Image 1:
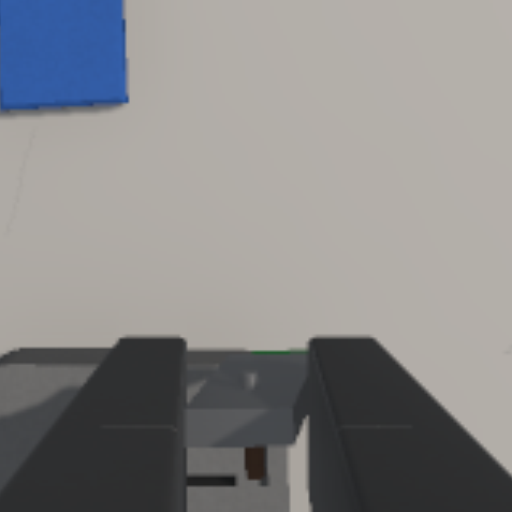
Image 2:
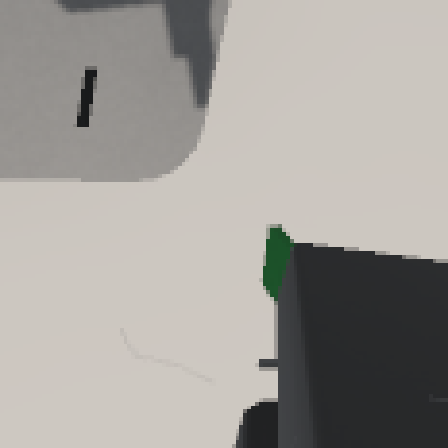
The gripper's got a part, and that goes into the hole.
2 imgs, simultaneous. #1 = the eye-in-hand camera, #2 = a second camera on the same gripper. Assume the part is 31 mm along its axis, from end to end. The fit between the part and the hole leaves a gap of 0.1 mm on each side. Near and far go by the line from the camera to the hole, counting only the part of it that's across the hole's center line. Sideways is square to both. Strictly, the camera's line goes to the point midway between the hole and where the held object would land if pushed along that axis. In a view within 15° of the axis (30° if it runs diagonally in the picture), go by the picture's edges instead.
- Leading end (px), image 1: [282, 354]
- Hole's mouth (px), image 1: [208, 480]
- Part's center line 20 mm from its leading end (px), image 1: [256, 397]
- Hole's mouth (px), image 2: [86, 97]
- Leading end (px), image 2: [269, 253]
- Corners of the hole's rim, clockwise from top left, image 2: [85, 67], [97, 67], [87, 127], [76, 127]
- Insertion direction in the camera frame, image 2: [-0.22, -0.61, 0.76]
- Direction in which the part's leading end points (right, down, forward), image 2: [-0.23, -0.51, 0.83]
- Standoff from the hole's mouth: 13.1 mm
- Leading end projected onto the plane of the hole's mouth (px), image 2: [227, 175]
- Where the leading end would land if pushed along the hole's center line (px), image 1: [280, 333]

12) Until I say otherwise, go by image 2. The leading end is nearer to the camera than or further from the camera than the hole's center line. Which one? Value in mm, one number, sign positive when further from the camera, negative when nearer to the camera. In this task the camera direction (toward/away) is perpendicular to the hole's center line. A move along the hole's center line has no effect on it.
14.7

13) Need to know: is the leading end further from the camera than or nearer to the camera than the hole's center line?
Further

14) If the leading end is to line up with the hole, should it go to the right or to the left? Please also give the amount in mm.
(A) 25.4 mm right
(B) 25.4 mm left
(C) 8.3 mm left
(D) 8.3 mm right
C

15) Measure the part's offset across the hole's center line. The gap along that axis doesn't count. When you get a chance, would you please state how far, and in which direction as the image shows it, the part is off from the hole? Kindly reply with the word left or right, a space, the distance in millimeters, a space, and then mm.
right 8.3 mm

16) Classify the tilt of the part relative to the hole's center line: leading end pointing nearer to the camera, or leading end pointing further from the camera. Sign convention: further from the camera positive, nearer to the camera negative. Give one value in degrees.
6

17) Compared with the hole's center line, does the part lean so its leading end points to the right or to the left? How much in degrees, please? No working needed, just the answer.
4° left

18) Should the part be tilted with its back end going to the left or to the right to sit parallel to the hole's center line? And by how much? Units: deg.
4° left
